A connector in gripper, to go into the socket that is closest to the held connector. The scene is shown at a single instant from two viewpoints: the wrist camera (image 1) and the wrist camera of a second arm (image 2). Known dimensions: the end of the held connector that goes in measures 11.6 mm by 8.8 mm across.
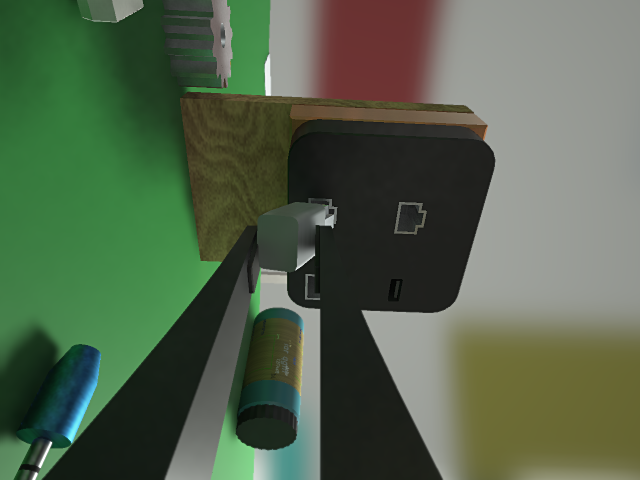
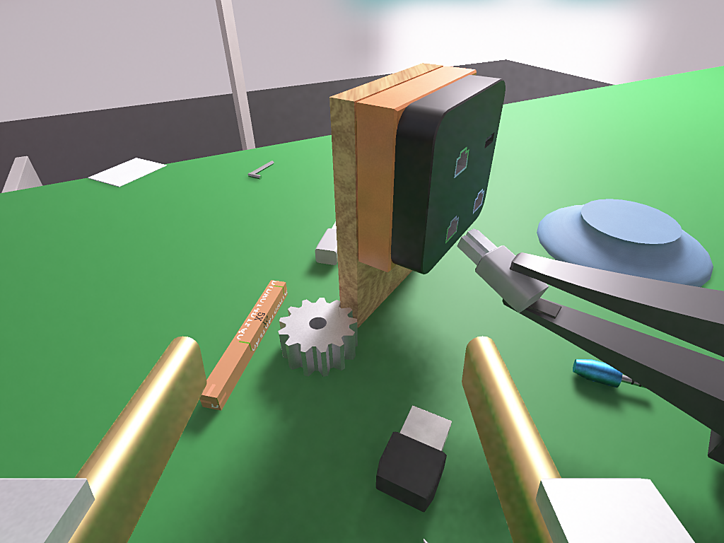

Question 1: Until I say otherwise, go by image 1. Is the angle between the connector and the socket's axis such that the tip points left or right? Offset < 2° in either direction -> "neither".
right

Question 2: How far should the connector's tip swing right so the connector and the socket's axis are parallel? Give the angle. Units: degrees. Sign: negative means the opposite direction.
-16

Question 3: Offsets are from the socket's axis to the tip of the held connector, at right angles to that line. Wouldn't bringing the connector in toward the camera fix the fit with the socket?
No

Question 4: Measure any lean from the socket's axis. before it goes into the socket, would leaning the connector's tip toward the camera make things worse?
no

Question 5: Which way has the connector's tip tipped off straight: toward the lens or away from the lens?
Away from the lens, by 20°.

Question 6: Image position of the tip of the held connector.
(319, 219)

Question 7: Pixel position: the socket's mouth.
(319, 214)

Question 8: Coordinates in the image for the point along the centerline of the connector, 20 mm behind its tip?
(303, 228)

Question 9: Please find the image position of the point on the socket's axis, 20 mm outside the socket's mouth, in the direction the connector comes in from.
(319, 241)

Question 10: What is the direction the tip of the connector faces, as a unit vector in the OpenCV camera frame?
[0.27, -0.20, 0.94]

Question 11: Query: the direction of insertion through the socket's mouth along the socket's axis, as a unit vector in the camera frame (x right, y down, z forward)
[0.00, -0.53, 0.85]

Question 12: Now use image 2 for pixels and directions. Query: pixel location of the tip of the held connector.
(466, 237)

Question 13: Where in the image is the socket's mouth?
(452, 229)

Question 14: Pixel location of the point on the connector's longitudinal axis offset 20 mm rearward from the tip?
(496, 264)

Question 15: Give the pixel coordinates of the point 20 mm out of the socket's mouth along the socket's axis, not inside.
(490, 241)

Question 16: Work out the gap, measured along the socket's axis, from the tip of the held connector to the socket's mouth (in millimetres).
9 mm

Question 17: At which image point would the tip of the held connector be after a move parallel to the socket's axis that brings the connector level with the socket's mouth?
(449, 232)

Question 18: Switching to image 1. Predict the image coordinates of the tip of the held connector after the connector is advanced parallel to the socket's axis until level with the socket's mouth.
(319, 208)
